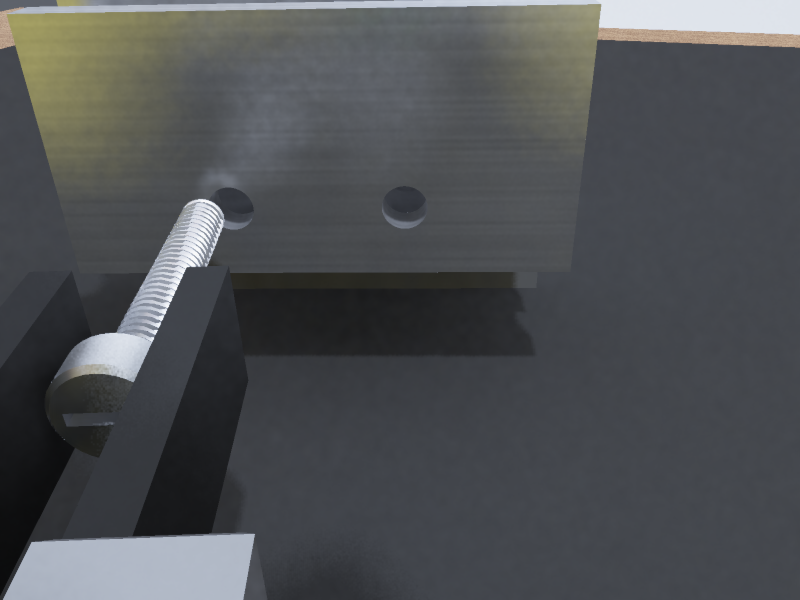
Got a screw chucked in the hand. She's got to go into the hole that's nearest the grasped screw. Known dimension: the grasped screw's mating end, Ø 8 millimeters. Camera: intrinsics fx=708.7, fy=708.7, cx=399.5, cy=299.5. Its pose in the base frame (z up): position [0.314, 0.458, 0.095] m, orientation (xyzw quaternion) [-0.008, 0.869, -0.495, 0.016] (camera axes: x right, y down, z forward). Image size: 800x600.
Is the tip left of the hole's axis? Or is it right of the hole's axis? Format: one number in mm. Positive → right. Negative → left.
-4
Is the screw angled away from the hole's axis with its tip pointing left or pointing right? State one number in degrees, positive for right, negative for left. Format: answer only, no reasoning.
-3
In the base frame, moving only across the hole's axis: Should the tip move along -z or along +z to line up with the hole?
-z
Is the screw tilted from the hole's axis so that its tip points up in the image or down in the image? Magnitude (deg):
1° up
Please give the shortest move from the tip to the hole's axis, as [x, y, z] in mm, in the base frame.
[-3.8, 0.0, -0.6]
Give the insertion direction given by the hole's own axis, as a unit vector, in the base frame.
[0.00, -1.00, 0.00]
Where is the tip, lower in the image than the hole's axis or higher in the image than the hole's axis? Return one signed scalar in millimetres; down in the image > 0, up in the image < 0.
-1
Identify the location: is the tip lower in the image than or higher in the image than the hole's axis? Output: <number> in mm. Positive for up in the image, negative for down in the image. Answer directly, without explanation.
1
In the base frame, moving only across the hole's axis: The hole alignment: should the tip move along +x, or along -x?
-x
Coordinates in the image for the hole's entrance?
[231, 208]
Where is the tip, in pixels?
[203, 217]
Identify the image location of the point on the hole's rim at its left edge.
[208, 208]
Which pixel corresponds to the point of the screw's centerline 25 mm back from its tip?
[170, 287]
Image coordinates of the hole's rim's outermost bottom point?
[233, 229]
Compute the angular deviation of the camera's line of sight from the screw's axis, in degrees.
29
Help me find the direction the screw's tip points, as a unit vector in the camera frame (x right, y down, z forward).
[-0.03, -0.53, 0.85]
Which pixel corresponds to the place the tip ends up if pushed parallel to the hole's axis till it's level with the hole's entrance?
[211, 206]
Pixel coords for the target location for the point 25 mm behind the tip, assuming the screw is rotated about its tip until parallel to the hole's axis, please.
[160, 283]
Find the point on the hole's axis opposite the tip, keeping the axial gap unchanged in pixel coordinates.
[224, 220]
